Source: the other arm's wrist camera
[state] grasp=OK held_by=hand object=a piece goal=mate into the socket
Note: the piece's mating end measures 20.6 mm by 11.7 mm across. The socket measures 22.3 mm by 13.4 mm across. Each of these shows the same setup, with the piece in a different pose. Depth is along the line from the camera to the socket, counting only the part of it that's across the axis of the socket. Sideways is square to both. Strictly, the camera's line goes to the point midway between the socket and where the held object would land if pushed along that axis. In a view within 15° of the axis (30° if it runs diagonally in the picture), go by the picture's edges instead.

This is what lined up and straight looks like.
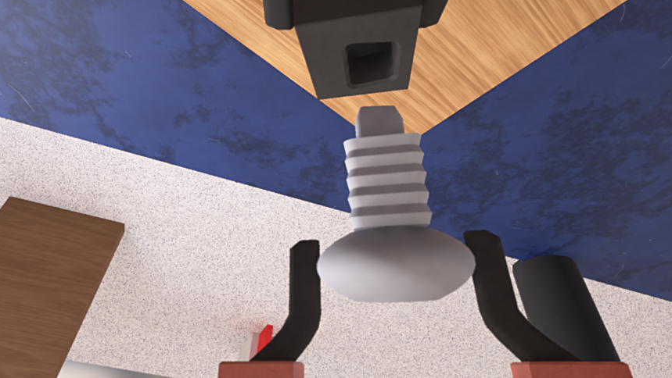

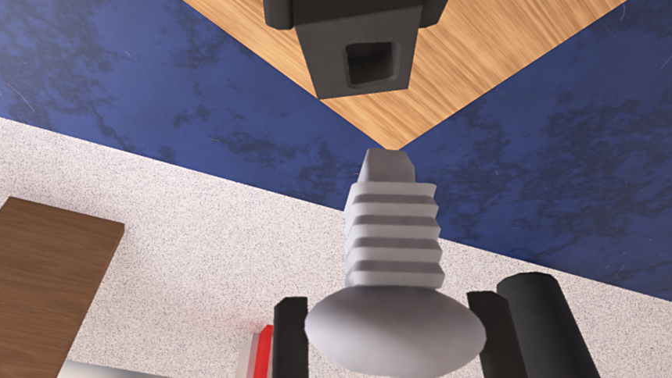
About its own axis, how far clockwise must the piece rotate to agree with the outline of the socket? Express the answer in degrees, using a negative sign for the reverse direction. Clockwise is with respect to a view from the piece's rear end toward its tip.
-9
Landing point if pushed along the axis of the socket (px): [371, 59]

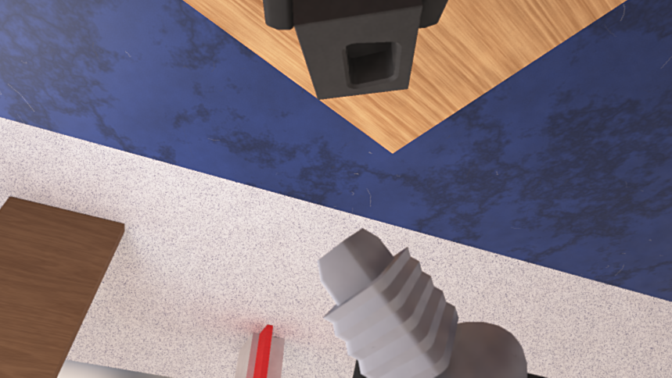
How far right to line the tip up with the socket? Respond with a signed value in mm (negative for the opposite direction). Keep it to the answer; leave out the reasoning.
11.7
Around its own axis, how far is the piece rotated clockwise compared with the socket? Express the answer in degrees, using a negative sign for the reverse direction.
-23
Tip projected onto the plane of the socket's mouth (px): [330, 70]

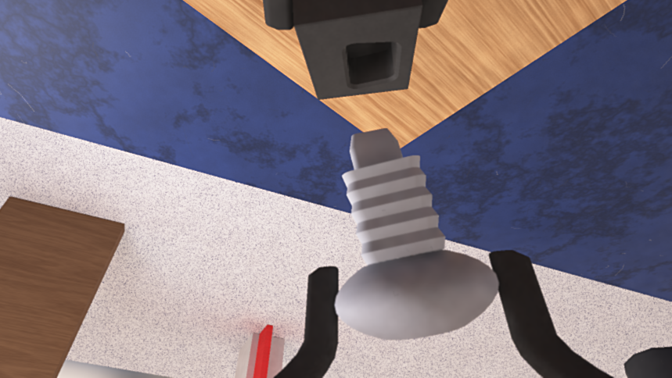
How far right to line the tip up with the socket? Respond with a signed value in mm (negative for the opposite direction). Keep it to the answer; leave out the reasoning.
2.3
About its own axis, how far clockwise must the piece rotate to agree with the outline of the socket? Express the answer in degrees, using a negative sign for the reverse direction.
2
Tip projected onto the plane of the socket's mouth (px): [363, 65]

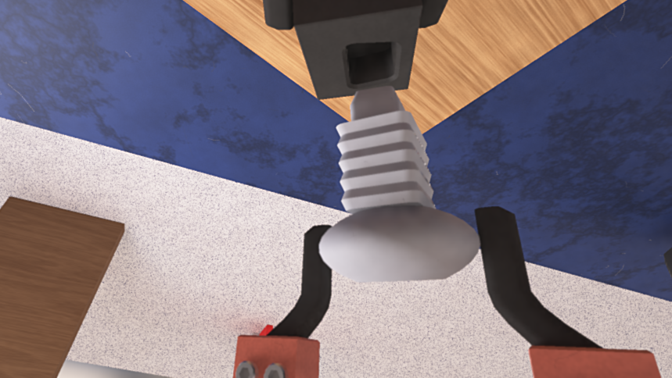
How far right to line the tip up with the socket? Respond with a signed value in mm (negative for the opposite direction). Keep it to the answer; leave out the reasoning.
-1.4
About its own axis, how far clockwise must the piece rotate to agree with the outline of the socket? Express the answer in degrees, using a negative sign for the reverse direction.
15
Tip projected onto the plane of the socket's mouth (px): [376, 62]

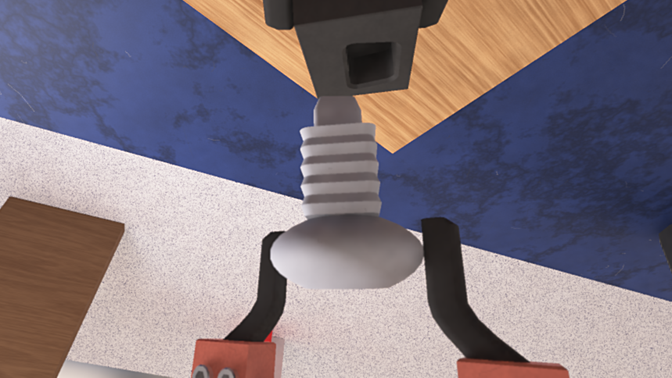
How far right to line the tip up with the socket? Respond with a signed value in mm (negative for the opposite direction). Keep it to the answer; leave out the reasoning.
10.0
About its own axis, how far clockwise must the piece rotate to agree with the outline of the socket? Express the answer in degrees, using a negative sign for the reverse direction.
-1
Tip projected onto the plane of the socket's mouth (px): [335, 67]

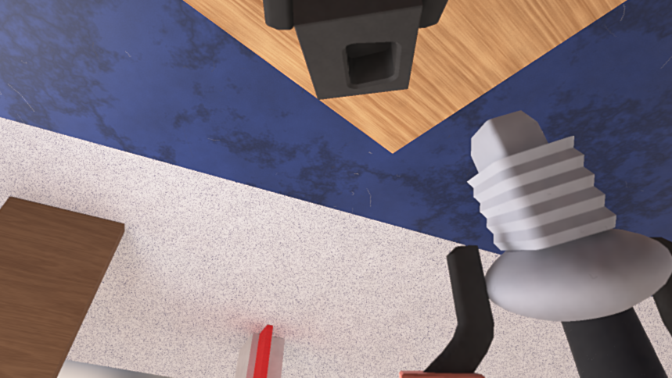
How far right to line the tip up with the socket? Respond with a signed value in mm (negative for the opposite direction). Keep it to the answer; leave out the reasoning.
-28.7
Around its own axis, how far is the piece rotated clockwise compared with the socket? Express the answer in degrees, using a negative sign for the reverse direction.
0
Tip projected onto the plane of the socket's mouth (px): [481, 57]

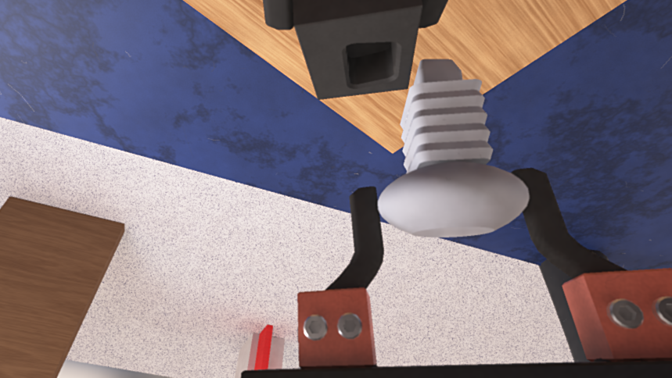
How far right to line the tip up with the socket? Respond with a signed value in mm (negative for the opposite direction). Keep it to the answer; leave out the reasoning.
-16.2
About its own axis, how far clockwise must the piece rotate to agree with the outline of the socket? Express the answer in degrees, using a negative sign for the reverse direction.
-2
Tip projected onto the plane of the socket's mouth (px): [432, 72]
